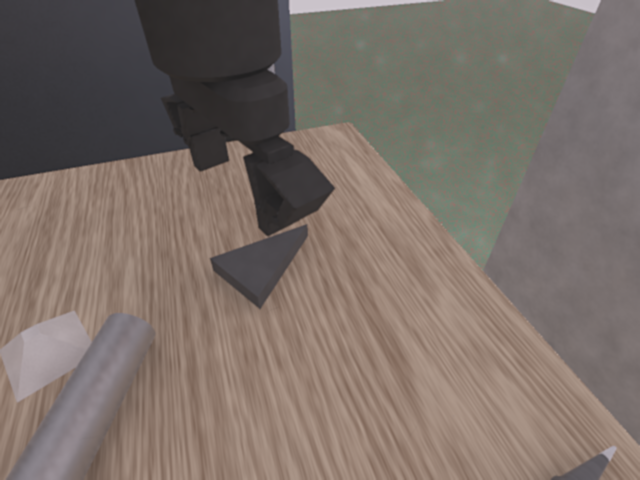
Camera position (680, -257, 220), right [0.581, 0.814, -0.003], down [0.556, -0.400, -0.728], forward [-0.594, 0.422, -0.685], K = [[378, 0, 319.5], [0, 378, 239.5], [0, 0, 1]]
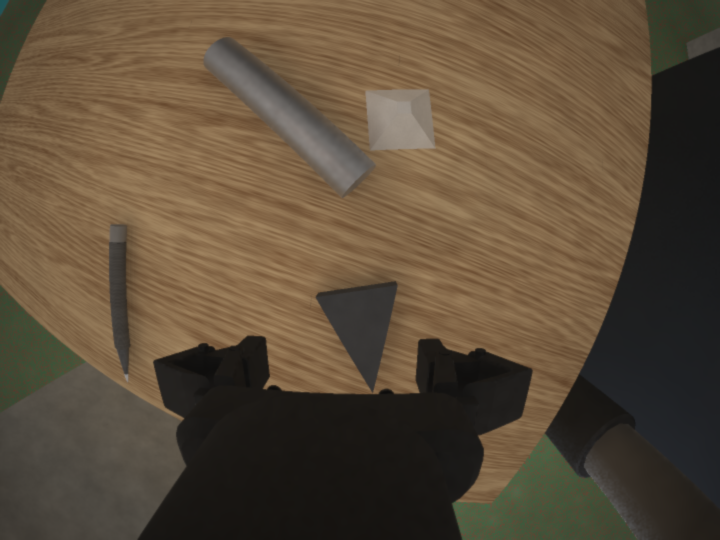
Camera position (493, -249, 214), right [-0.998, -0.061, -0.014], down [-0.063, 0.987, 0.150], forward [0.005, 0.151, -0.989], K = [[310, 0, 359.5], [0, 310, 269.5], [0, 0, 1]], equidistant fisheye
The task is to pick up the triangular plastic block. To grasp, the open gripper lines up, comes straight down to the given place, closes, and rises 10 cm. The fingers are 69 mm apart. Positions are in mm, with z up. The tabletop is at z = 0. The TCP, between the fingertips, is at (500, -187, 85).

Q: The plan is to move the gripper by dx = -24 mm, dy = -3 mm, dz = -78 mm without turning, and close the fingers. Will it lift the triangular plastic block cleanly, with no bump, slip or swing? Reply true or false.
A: false
